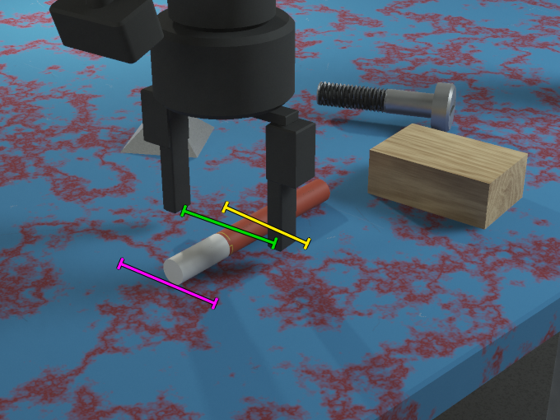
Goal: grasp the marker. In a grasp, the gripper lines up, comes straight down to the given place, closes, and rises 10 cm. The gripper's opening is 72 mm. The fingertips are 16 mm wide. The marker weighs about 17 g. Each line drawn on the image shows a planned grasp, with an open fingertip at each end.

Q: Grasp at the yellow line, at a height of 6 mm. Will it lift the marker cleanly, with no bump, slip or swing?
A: Yes
